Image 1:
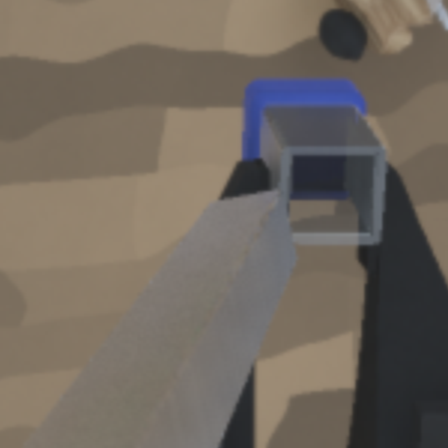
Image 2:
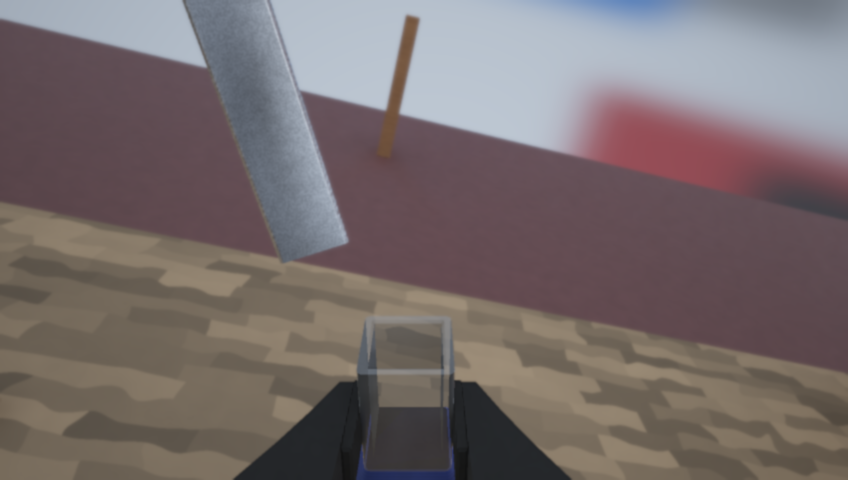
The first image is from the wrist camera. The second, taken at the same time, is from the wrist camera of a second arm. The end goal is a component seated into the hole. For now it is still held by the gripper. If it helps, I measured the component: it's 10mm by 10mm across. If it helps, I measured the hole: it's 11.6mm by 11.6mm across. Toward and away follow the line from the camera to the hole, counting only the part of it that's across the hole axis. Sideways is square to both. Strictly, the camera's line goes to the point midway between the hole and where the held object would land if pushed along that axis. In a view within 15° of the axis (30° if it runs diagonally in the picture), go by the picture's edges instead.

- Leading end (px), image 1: [252, 232]
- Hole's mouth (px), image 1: [331, 195]
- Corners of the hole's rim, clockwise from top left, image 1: [292, 156], [375, 156], [369, 233], [288, 233]
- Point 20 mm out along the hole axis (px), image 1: [359, 247]
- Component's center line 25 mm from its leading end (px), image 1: [226, 277]
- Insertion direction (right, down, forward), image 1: [0.01, -0.32, 0.95]
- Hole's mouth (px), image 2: [406, 343]
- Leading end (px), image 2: [314, 243]
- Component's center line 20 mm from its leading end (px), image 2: [267, 110]
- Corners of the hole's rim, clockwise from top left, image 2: [374, 321], [441, 321], [443, 367], [367, 367]
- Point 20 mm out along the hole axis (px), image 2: [404, 232]
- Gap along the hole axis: 18 mm
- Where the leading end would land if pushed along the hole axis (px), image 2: [324, 338]
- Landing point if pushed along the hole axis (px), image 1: [236, 187]
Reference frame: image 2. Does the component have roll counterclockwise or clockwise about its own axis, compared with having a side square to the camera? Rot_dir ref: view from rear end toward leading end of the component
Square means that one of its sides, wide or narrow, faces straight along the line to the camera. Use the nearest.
Clockwise
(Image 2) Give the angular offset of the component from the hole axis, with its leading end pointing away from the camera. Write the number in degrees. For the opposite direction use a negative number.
-10.6
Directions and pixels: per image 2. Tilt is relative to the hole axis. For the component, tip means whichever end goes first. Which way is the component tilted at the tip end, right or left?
Right
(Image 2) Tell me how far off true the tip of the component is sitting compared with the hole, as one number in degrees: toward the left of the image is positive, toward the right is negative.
-13.3°
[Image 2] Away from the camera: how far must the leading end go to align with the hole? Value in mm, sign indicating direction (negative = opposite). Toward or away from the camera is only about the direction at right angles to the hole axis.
-3
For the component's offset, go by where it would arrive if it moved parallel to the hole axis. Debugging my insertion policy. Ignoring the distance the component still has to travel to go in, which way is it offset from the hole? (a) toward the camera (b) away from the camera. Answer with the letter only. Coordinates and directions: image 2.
b
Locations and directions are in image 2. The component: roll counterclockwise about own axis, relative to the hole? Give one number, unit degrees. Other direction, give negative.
+14.6
